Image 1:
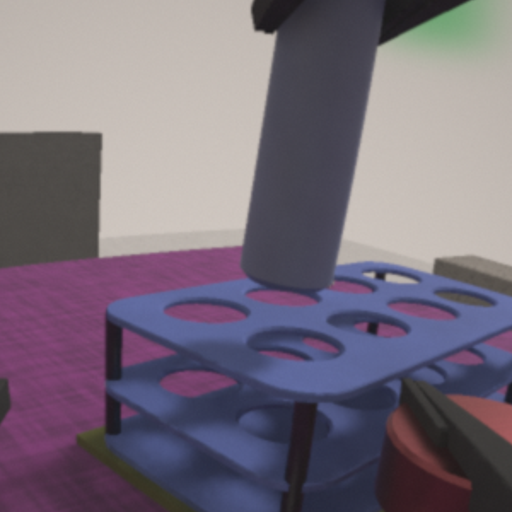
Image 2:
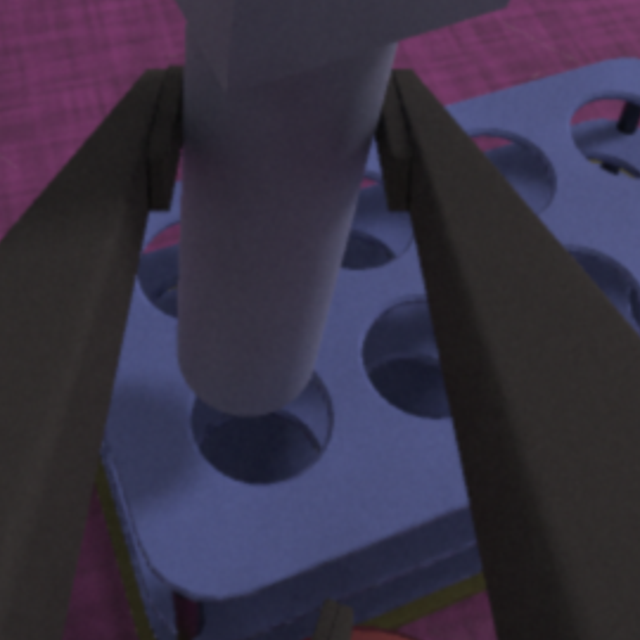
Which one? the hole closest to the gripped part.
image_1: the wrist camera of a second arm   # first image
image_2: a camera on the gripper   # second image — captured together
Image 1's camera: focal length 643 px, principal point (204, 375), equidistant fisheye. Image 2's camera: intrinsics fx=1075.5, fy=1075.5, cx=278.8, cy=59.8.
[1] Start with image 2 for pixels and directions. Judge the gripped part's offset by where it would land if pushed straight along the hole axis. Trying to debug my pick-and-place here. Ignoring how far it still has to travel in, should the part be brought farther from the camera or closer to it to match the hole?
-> Closer
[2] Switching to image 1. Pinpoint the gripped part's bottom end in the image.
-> (284, 280)
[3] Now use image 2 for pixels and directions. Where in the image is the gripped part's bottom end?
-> (245, 353)
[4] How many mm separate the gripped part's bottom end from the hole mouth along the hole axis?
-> 14.9 mm
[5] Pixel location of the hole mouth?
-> (259, 414)
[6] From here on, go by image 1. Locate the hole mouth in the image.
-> (294, 342)
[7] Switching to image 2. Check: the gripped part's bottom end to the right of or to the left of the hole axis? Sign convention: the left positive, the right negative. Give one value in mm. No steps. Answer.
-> +2.7
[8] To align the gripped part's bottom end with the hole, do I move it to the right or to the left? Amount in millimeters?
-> right, 2.7 mm
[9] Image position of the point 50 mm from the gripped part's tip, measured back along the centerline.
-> (269, 184)
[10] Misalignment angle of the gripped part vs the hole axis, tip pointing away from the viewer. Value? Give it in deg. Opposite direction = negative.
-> +5
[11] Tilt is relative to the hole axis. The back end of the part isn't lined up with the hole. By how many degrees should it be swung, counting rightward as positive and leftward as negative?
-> -3°
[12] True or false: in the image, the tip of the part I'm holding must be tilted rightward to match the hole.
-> True
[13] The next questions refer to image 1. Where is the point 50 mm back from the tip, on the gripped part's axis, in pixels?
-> (321, 72)
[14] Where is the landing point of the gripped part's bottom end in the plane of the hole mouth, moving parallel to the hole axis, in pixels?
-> (278, 338)
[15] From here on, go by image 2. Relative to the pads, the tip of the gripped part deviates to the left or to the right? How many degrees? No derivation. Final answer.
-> left, 5°
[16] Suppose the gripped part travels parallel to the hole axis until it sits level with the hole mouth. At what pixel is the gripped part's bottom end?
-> (244, 397)
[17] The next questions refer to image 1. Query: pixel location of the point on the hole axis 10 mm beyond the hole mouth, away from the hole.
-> (298, 303)
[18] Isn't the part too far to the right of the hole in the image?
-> No
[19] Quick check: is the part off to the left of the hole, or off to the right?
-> It's off to the left.
